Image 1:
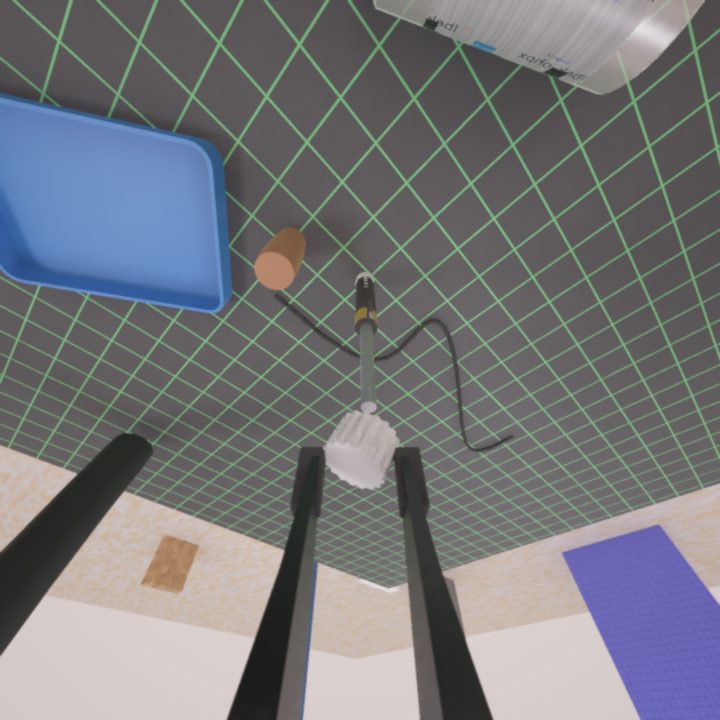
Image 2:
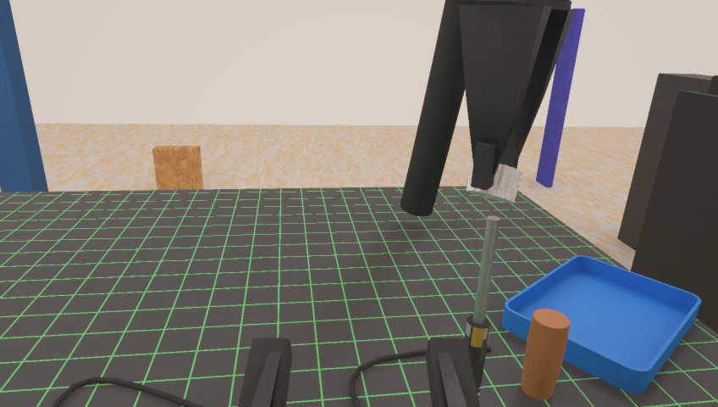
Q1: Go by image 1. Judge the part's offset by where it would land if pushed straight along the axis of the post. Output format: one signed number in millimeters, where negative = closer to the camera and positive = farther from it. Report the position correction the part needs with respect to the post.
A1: -3.7
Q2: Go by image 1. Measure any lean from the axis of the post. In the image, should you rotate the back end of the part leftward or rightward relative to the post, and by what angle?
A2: Rightward, 24°
